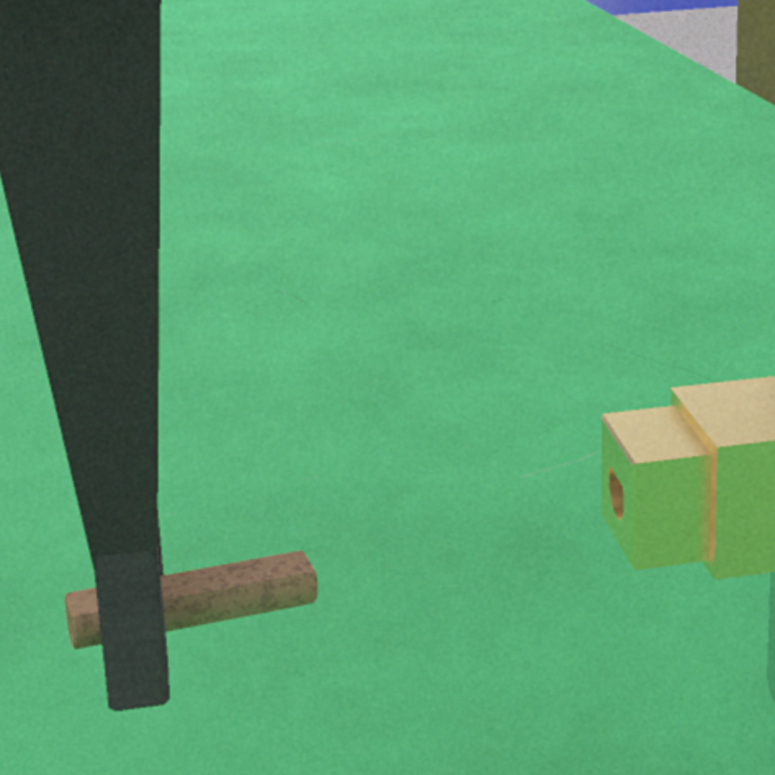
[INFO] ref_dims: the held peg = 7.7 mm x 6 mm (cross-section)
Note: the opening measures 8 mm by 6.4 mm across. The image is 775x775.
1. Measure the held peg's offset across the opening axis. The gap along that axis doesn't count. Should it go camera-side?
No.

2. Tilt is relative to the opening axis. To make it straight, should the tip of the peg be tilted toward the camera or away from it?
The tip should be tilted 10° toward the camera.

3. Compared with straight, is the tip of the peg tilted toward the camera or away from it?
The tip is tilted 10° away from the camera.

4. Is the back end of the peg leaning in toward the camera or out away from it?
toward

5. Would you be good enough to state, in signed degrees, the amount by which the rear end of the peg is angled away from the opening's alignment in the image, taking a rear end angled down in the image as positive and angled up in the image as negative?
+3°

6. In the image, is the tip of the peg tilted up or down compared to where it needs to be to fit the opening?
up

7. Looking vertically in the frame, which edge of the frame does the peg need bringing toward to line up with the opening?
The top edge

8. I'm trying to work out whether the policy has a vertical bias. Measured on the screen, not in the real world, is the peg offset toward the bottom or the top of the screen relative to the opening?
Bottom

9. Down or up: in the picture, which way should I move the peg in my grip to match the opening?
up
